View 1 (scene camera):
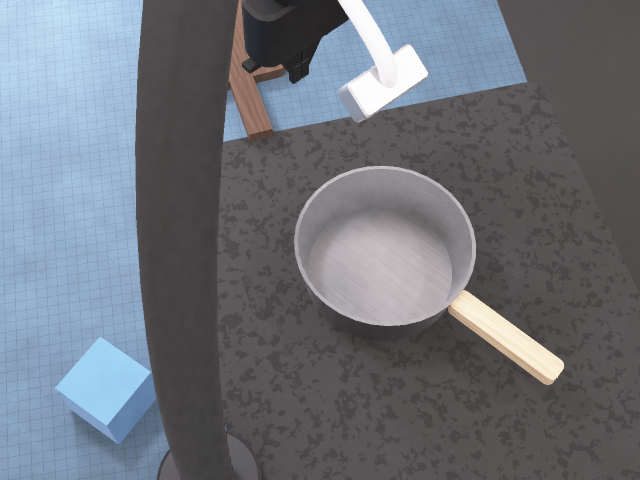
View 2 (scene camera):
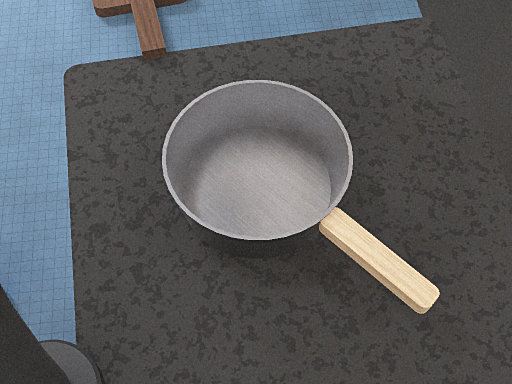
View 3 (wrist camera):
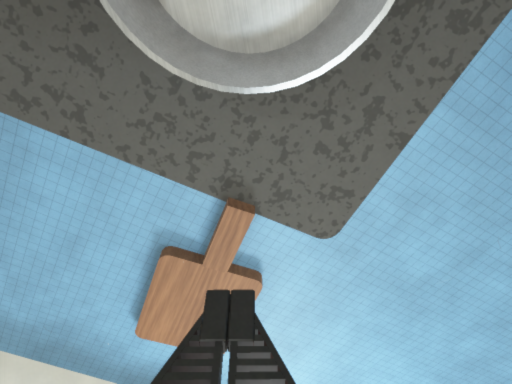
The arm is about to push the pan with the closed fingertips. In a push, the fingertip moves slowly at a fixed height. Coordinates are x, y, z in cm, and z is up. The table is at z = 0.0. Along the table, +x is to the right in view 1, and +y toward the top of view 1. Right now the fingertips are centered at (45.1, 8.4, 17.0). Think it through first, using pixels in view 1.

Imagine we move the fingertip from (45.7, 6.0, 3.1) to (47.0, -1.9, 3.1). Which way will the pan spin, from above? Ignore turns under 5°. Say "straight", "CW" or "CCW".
Center of mass: (386, 264)
Path: (304, 184) to (317, 254)
Looking along the push, its line passes 6.6 cm right of the center of mass.
Pushing on the right turns it counterclockwise.
Answer: CCW
